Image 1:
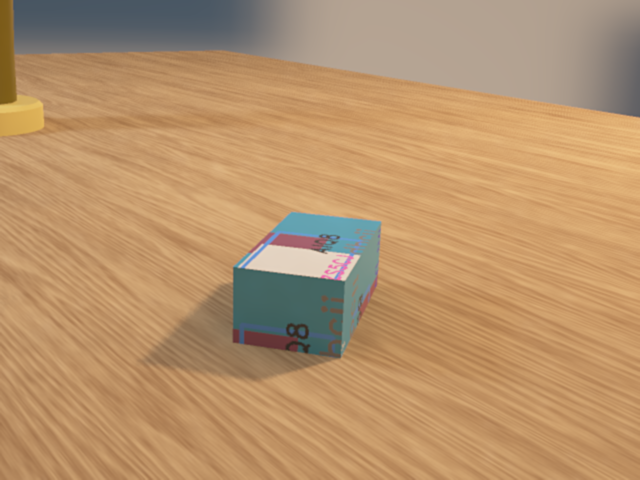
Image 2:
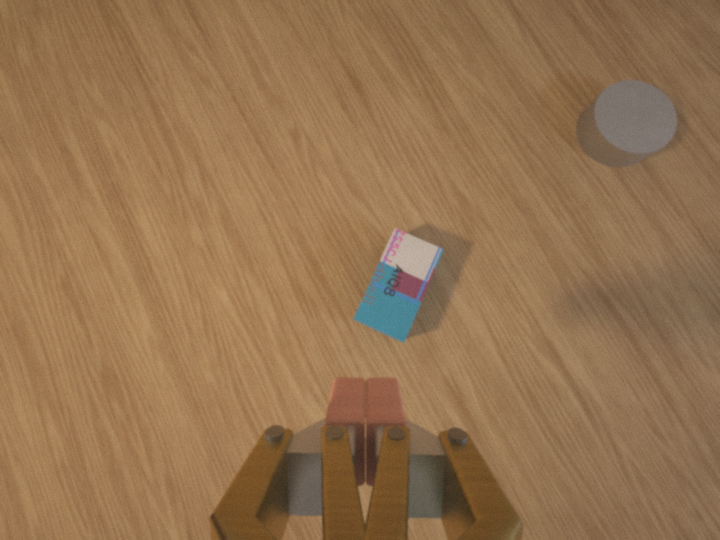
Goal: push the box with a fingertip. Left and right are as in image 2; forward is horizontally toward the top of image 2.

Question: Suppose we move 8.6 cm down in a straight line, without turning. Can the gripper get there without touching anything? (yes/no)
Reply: yes
